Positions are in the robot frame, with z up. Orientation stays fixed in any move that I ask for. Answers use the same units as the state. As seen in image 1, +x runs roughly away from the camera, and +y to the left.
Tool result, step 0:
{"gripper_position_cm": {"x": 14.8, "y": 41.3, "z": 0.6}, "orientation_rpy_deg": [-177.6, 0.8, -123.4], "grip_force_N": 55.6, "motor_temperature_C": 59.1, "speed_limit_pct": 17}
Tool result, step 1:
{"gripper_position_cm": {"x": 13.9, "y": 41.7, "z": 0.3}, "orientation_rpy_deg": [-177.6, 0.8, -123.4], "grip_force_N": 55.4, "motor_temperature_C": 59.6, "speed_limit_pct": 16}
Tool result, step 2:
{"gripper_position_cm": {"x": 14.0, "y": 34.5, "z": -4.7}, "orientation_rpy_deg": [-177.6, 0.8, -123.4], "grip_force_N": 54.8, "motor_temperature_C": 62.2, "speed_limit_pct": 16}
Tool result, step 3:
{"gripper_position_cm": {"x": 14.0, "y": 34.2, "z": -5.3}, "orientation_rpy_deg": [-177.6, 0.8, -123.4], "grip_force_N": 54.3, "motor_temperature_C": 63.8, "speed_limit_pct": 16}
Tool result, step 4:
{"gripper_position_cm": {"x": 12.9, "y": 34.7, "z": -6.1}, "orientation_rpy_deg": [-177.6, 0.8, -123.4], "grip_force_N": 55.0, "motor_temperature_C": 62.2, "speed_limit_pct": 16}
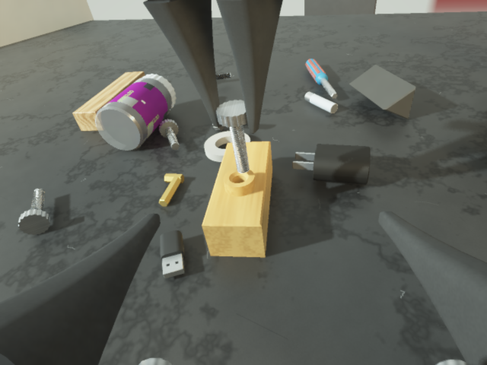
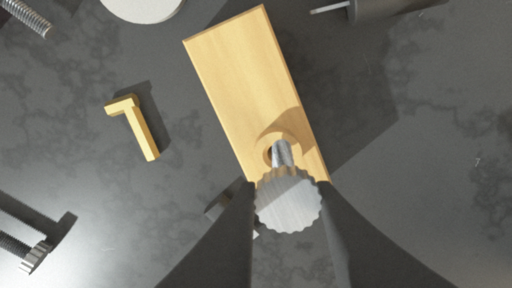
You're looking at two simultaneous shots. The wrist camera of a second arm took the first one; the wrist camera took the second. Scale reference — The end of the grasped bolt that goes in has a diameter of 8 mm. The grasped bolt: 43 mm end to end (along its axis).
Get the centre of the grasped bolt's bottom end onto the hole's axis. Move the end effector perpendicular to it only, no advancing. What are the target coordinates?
{"x": 12.6, "y": 35.1, "z": -6.1}

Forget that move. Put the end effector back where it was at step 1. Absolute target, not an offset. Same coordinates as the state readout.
{"x": 13.9, "y": 41.7, "z": 0.3}
